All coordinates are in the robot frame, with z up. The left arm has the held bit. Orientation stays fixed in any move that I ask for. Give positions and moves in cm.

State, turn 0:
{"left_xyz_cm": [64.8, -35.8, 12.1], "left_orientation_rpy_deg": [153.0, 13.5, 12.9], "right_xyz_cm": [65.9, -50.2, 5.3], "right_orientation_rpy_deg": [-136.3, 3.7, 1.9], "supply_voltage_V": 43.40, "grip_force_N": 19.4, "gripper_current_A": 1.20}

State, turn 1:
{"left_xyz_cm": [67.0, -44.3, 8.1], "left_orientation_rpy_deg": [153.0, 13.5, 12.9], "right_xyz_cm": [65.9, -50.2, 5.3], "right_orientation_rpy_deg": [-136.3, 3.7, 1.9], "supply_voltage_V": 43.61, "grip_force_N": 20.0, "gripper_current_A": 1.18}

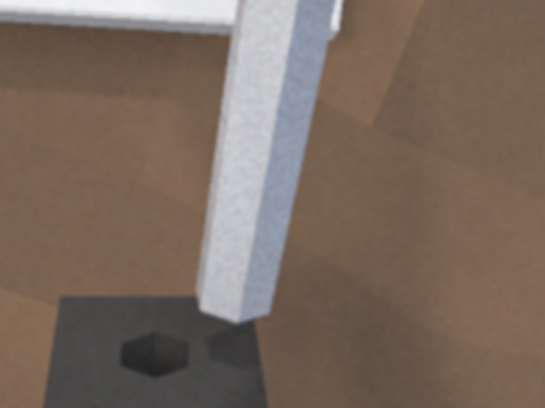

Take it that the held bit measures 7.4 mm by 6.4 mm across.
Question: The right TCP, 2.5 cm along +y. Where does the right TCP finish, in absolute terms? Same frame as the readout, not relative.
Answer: [65.9, -47.7, 5.3]
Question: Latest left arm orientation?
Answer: [153.0, 13.5, 12.9]
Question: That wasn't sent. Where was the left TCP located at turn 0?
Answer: [64.8, -35.8, 12.1]
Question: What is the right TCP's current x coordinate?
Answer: 65.9 cm
